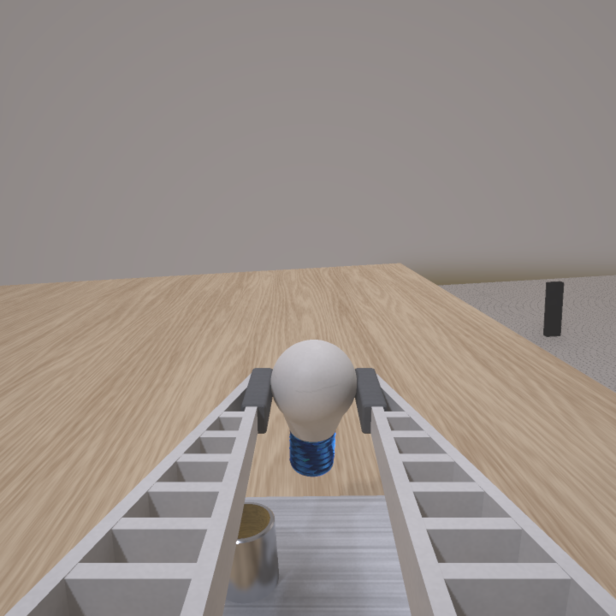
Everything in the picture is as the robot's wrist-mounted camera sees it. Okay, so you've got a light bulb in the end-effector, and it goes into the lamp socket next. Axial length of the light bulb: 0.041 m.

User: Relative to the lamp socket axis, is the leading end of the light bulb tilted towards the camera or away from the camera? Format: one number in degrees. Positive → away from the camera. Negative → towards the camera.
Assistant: 14.0
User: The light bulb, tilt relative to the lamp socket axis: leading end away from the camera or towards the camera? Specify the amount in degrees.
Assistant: 14.0° away
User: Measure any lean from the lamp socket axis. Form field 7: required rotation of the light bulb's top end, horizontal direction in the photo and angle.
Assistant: Left, 2.4°
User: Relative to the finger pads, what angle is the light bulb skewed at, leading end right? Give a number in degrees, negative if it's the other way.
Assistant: -1.0
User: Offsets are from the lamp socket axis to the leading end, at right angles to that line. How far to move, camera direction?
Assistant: 14.2 mm toward the camera.
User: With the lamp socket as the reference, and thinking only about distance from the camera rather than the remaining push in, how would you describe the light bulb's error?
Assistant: Further from the camera than the target
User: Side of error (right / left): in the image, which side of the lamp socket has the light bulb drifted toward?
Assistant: Right
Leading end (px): [311, 461]
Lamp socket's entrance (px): [243, 520]
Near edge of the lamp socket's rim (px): [242, 538]
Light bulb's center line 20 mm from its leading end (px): [313, 409]
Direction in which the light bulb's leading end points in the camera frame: [-0.02, 0.90, 0.44]
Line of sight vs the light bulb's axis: 46.0°
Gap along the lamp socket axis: 7.7 mm
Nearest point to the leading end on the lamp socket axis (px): [241, 495]
